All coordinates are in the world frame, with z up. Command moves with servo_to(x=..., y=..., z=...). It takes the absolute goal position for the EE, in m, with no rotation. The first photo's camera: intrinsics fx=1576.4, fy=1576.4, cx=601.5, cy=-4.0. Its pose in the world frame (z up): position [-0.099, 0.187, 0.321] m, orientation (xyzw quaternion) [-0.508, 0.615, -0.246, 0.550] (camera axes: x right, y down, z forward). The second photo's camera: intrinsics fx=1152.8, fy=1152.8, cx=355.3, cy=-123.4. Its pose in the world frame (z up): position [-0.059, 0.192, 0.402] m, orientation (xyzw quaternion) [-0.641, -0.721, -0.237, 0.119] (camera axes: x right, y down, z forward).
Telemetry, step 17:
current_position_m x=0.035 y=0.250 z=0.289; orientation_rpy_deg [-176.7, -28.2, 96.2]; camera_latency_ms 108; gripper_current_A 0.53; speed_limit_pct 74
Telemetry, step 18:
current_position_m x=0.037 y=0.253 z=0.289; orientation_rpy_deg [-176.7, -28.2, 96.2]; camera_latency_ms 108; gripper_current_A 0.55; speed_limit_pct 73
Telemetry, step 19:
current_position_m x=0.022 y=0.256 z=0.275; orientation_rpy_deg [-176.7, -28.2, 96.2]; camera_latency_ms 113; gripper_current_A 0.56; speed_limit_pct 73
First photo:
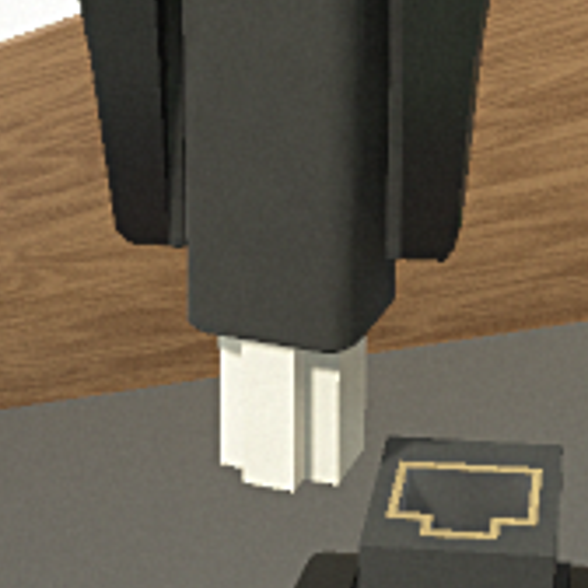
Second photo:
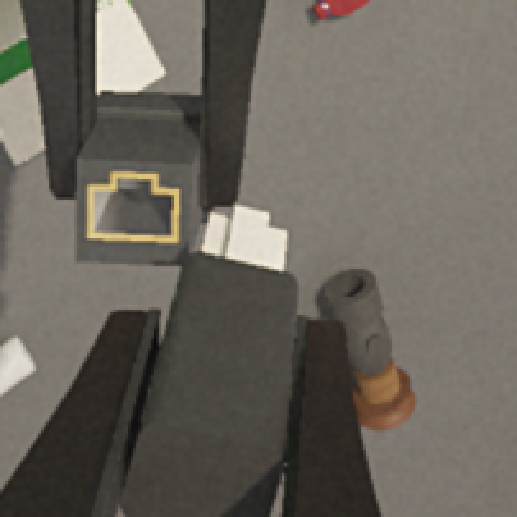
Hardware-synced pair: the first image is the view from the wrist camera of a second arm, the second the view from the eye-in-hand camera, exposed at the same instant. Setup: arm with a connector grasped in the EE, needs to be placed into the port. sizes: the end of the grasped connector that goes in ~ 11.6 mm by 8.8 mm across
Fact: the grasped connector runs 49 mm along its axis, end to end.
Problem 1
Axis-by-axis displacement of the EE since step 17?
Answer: x=-0.013 y=0.006 z=-0.014
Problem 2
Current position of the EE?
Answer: x=0.022 y=0.256 z=0.275
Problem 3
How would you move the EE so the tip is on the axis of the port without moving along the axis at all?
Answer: servo_to(x=0.020, y=0.241, z=0.267)
